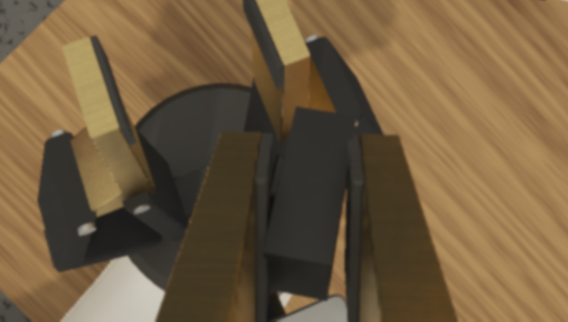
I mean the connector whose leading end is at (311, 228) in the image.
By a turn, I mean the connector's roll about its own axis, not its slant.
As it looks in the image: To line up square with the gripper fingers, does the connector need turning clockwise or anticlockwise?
anticlockwise

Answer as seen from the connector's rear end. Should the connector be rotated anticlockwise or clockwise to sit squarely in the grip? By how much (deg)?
9° anticlockwise

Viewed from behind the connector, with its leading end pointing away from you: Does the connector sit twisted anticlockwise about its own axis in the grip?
no
